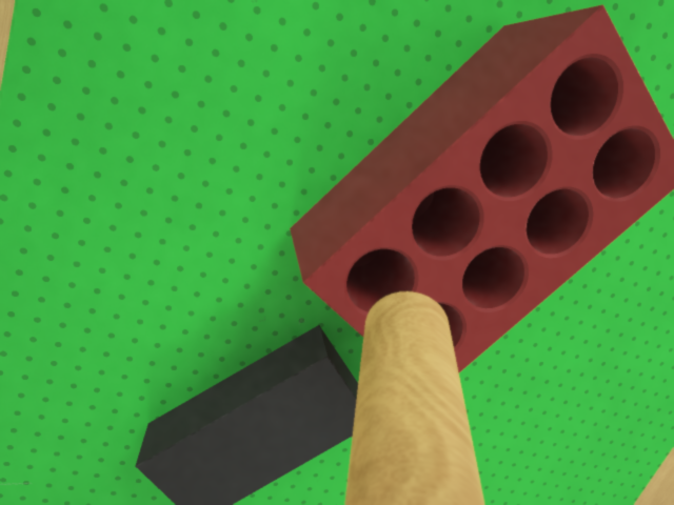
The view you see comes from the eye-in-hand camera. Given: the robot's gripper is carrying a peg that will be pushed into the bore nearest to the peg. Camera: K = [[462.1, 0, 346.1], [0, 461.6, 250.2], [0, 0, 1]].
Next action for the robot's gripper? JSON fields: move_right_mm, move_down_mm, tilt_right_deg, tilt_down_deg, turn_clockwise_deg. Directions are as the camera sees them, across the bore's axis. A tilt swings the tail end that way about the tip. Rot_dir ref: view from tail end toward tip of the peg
{"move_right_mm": -0.1, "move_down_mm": -1.6, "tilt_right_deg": 16, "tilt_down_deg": -2, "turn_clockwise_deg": 0}
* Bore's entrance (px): (381, 283)
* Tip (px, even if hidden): (406, 325)
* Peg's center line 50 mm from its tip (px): (410, 431)
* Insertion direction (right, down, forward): [-0.19, -0.34, 0.92]
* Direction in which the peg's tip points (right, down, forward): [0.10, -0.38, 0.92]
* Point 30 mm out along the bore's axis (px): (403, 317)
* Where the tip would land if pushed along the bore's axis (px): (382, 286)
